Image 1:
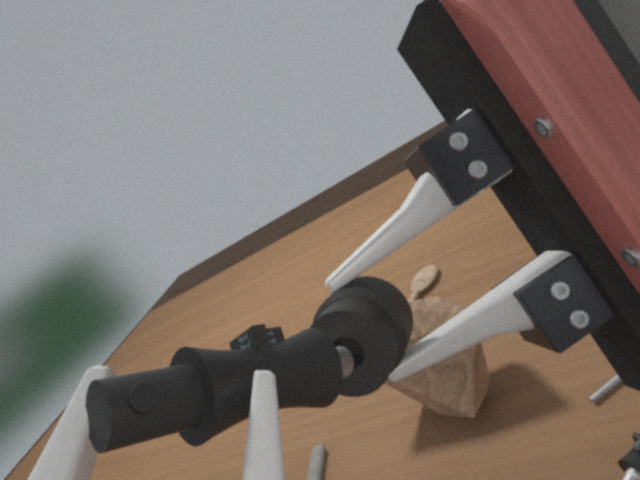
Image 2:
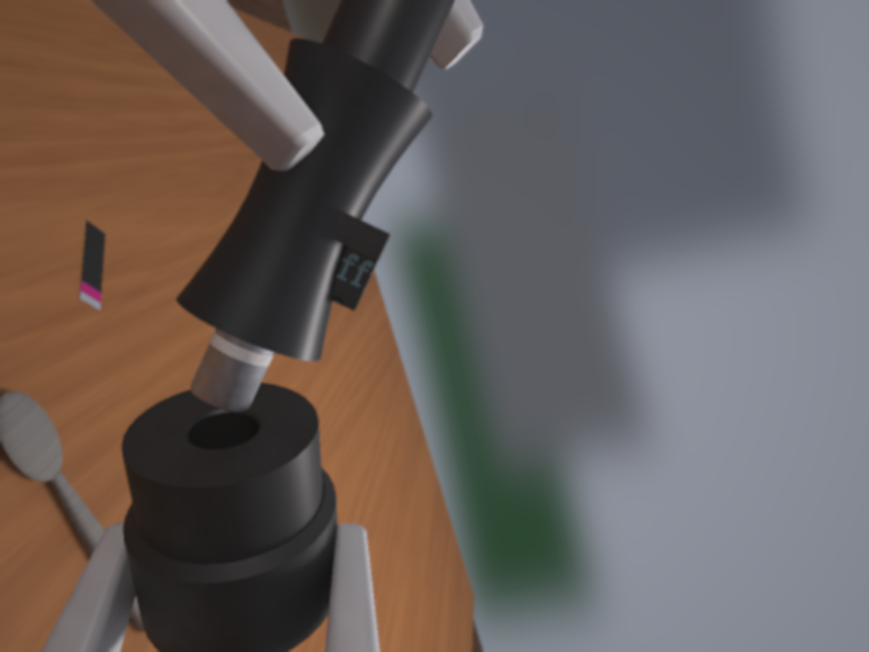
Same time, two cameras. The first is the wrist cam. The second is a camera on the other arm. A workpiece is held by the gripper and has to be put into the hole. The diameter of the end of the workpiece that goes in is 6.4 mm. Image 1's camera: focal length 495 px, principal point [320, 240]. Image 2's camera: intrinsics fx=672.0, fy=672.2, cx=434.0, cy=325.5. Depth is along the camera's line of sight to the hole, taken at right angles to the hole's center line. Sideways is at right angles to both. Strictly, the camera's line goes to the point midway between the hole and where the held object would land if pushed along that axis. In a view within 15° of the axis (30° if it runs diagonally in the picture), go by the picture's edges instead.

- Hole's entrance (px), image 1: [346, 354]
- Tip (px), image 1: [343, 361]
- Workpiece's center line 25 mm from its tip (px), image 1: [244, 383]
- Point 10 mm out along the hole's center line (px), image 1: [334, 374]
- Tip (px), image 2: [219, 398]
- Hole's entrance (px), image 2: [223, 427]
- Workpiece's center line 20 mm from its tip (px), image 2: [297, 224]
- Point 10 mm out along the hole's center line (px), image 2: [212, 344]
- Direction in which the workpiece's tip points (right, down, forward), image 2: [-0.43, 0.90, 0.07]
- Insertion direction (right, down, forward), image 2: [-0.02, 0.91, 0.42]
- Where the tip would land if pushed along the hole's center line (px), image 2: [223, 428]
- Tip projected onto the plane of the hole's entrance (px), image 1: [347, 354]
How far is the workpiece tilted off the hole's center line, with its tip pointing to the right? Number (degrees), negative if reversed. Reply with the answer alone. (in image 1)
+30.4
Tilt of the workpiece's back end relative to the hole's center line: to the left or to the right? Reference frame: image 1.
Left
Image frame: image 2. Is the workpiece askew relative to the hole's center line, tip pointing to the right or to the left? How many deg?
Left, 29.3°
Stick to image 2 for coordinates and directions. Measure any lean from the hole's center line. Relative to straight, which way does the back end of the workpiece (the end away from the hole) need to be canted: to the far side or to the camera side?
Camera side
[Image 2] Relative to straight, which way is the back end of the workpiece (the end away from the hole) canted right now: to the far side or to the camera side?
Far side
